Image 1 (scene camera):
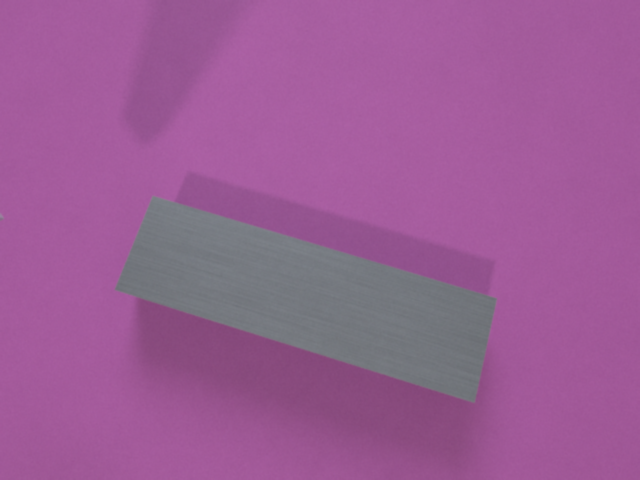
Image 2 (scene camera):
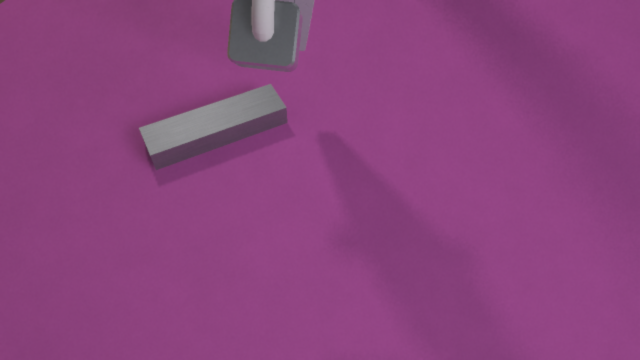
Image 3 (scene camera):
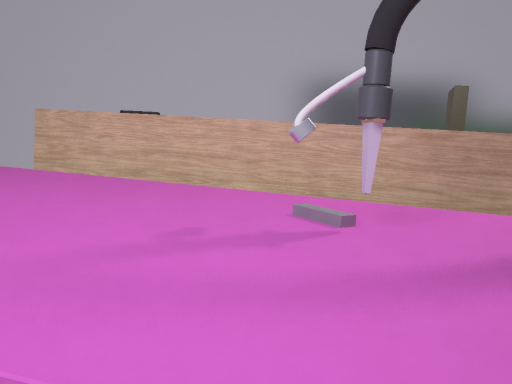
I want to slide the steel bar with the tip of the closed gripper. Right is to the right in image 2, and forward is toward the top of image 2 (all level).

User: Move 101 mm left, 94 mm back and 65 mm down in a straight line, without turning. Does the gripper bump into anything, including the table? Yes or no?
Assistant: Yes
